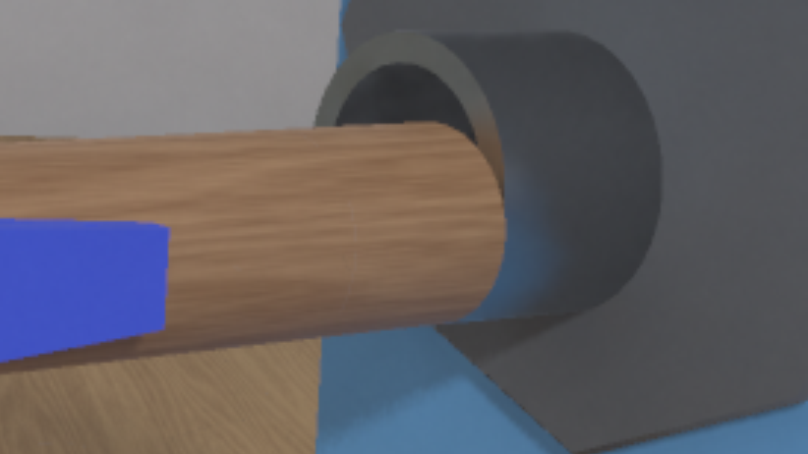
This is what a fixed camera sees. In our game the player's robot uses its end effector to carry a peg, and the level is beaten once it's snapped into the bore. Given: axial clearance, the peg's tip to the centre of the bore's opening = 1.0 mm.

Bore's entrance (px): (402, 178)
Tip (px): (431, 222)
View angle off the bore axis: 49°
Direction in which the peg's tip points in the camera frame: [0.78, -0.01, 0.62]
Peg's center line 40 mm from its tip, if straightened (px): (208, 236)
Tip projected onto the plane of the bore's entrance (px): (436, 222)

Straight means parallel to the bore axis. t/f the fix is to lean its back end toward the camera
false

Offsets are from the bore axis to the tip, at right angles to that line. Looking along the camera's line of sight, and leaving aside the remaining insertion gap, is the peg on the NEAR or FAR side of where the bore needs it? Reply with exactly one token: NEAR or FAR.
NEAR

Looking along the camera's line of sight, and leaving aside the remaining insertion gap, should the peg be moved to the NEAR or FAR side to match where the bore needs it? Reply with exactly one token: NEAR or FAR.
FAR

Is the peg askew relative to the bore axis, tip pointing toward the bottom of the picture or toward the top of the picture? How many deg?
Up, 1°
